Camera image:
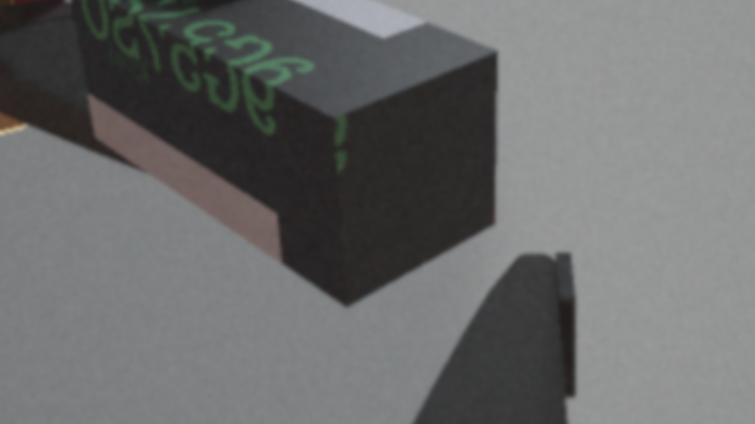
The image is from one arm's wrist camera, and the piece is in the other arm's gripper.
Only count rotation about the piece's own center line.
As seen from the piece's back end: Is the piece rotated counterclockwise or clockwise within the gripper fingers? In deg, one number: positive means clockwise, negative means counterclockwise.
6
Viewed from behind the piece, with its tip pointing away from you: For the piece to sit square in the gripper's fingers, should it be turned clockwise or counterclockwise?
Counterclockwise
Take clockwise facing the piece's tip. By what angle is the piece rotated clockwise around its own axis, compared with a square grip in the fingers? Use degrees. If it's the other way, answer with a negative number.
-6
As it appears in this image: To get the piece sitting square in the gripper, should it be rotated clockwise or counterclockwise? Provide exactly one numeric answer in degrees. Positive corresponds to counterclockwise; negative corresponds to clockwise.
-6
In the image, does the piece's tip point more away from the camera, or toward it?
Toward
